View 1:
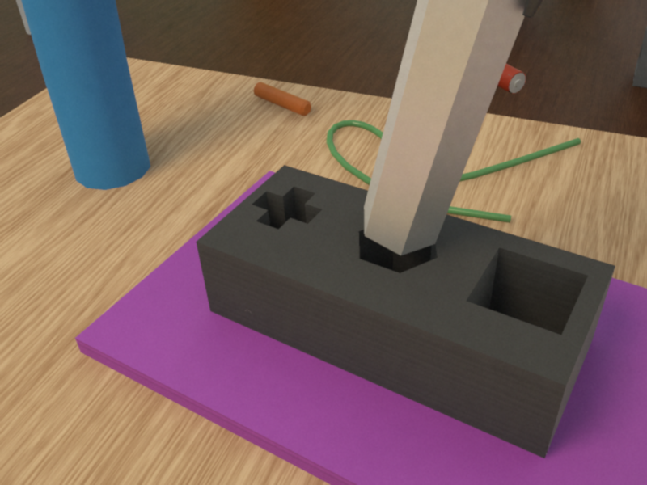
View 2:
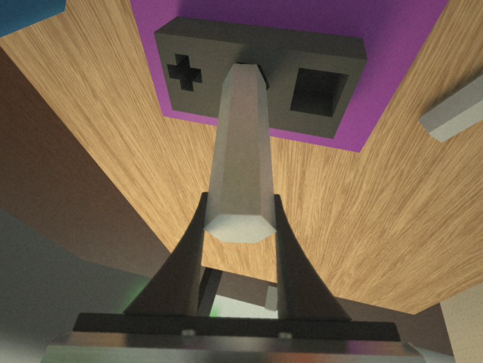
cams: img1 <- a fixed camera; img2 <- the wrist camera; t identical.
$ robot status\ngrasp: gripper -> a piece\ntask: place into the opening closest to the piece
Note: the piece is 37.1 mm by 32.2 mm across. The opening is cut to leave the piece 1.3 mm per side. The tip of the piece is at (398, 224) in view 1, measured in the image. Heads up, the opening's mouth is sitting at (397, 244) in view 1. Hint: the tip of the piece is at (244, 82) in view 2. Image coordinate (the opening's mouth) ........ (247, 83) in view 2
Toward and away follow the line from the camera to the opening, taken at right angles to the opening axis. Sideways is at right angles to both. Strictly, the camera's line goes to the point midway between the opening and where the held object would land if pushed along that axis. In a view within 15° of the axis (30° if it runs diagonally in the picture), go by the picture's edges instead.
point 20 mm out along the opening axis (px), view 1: (398, 209)
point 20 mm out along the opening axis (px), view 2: (242, 94)
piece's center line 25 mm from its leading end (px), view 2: (243, 99)
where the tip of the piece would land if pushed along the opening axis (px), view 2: (246, 78)
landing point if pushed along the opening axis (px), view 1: (398, 238)
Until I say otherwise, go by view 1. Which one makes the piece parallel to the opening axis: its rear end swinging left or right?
left
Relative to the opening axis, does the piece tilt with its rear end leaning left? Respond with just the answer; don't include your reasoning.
no
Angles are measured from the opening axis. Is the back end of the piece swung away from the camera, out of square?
No
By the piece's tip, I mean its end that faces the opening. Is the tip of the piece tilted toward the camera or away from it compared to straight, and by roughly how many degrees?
Away from the camera, 8°
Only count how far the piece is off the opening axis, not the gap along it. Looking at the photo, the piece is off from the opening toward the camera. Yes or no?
No
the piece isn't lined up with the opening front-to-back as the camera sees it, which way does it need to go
forward, toward the camera
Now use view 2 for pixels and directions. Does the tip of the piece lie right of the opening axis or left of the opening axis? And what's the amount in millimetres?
3 mm left
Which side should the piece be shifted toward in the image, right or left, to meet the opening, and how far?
Right, 3 mm
